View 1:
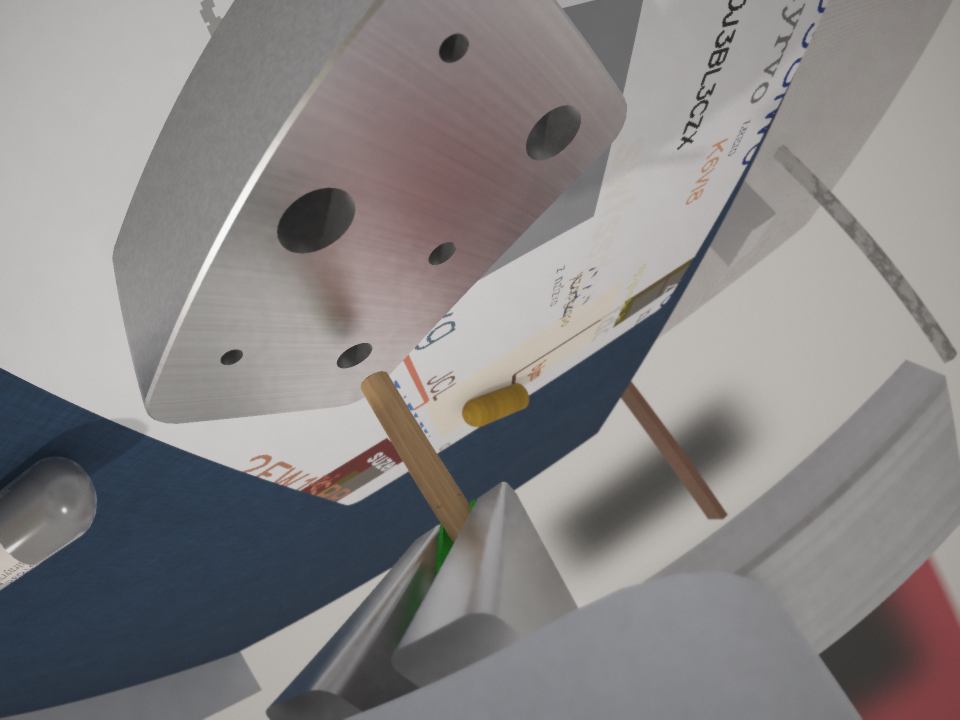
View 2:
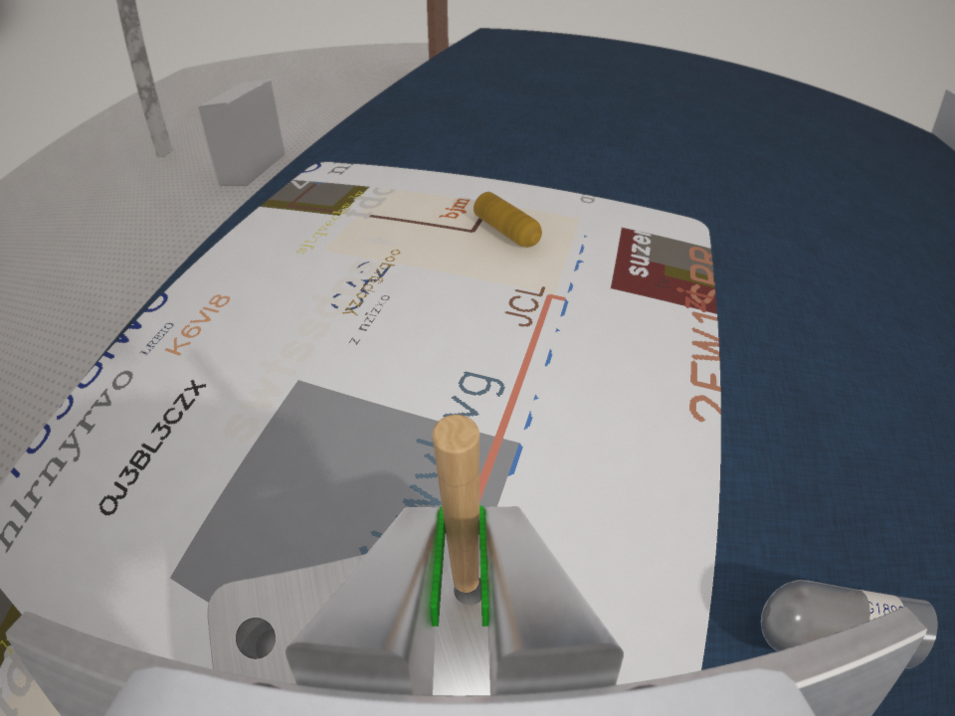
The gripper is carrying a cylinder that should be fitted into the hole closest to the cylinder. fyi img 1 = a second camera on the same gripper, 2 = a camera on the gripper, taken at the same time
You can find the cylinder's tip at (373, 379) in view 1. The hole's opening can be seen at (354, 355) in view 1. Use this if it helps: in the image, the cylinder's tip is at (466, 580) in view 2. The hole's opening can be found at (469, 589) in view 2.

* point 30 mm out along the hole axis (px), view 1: (427, 479)
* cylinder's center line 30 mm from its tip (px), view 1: (451, 507)
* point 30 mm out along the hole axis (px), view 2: (467, 548)
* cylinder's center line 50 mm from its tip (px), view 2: (459, 485)
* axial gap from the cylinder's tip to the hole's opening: 6.9 mm
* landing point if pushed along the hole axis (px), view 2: (466, 588)
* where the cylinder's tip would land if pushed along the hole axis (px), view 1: (358, 353)
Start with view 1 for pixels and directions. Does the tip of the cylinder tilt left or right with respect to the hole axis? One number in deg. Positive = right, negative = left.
0
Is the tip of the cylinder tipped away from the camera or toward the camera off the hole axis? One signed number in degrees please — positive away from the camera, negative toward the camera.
0
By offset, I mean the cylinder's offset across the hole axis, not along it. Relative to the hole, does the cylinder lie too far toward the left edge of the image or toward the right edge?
It lies too far toward the right edge.
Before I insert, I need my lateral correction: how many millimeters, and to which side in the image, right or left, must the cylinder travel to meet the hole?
0.9 mm, left
